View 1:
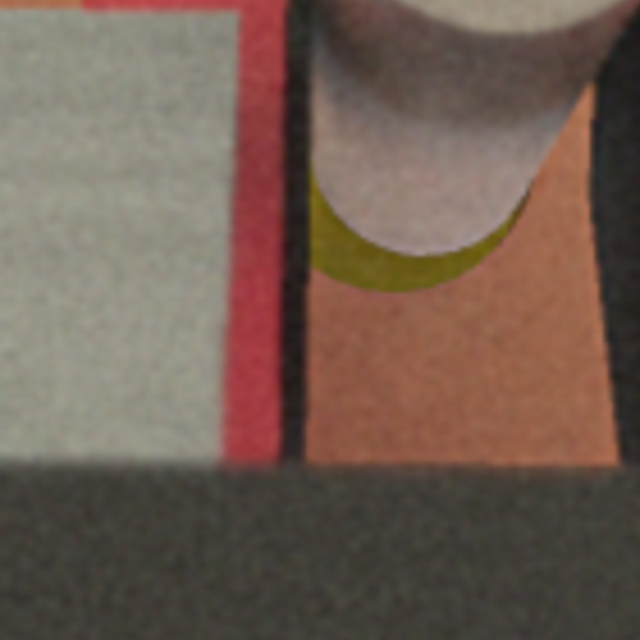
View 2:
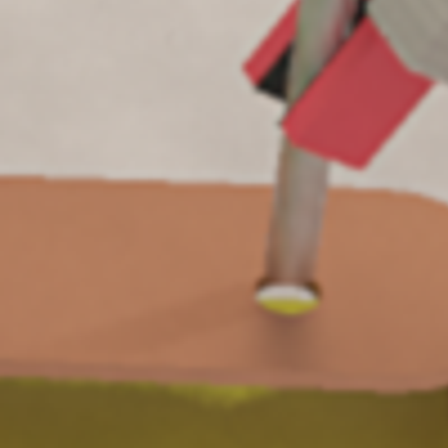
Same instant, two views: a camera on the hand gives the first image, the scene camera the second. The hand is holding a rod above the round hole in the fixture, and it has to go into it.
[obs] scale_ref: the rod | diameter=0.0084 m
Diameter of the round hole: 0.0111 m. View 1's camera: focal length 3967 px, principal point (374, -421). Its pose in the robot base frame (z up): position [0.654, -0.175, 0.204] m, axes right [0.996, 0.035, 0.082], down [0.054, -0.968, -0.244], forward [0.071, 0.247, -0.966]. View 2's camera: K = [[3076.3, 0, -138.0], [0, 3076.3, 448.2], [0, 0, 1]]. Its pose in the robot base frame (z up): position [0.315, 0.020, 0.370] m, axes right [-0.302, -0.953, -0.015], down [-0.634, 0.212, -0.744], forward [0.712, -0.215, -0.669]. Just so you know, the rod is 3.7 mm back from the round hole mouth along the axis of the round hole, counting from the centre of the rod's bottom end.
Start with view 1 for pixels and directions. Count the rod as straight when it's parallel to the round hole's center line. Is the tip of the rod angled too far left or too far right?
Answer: Too far right
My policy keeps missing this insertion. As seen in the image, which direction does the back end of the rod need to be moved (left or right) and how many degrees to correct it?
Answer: Right, 4 degrees
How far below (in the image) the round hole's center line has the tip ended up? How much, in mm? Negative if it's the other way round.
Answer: 0.3
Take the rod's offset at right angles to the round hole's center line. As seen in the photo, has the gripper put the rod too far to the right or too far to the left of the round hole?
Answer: It has put it too far to the right.
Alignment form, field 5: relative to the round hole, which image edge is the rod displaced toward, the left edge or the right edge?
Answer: Right edge
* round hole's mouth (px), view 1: (392, 144)
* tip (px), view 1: (423, 140)
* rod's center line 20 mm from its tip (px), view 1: (442, 74)
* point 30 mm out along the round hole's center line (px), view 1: (477, 39)
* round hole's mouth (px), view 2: (288, 291)
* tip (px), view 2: (289, 269)
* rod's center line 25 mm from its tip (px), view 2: (306, 150)
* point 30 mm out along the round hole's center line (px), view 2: (302, 141)
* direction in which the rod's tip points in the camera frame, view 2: [-0.01, 0.70, 0.71]
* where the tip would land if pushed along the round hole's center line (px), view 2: (287, 287)
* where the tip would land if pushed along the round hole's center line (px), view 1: (414, 150)
